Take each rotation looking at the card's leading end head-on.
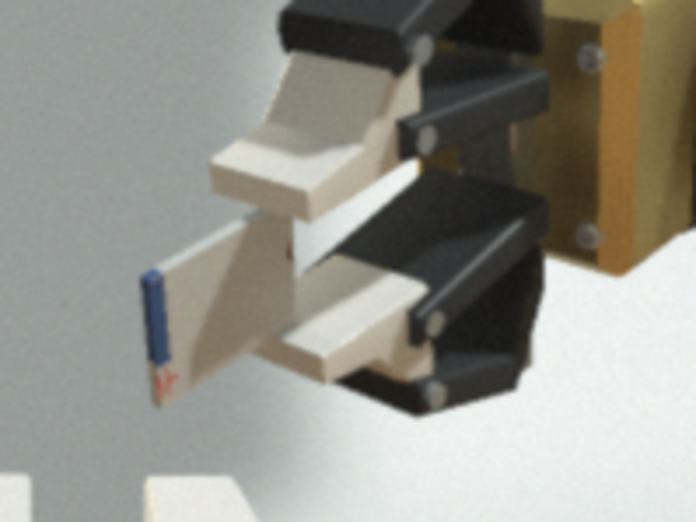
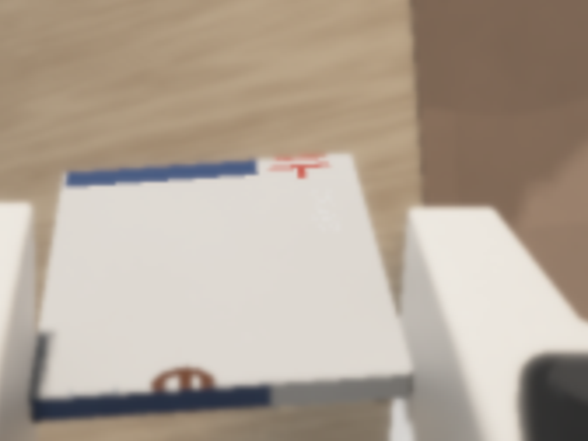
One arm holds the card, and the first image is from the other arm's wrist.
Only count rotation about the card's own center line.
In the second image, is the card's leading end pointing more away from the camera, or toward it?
away
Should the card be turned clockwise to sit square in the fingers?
no
